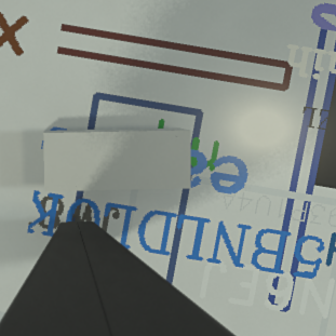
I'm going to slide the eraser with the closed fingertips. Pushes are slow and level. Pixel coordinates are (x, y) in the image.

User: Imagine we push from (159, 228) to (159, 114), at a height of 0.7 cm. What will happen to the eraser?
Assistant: It slides, and turns counterclockwise by about 55° (seen from above).
